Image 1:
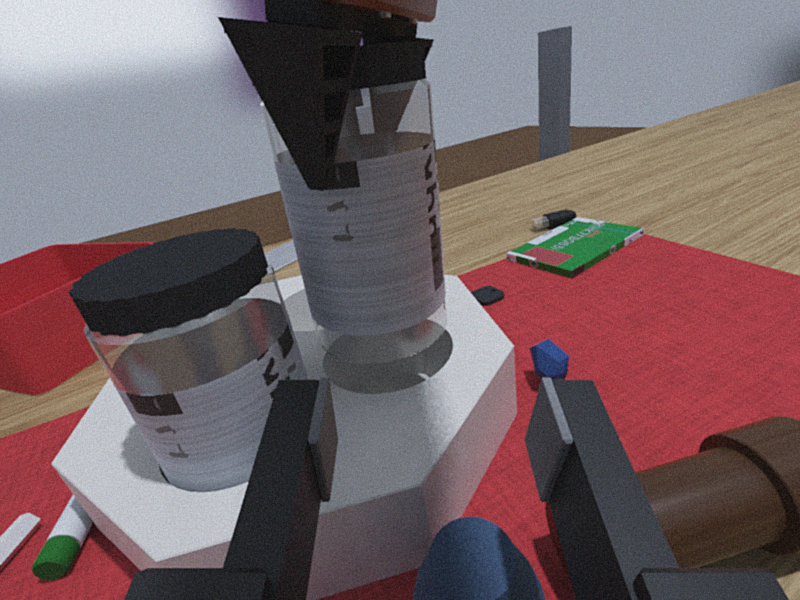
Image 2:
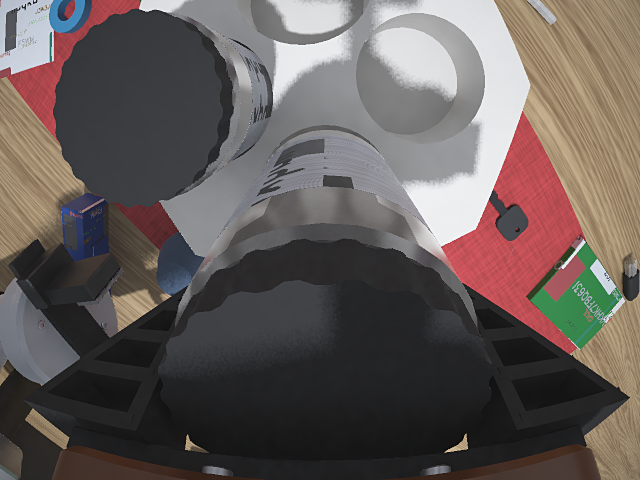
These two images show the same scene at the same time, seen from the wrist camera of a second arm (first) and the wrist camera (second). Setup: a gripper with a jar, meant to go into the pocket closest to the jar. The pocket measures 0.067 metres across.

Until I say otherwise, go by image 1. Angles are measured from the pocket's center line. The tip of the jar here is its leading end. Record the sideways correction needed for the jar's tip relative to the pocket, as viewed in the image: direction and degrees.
Right, 2°
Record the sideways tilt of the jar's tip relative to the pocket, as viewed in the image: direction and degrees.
Left, 2°
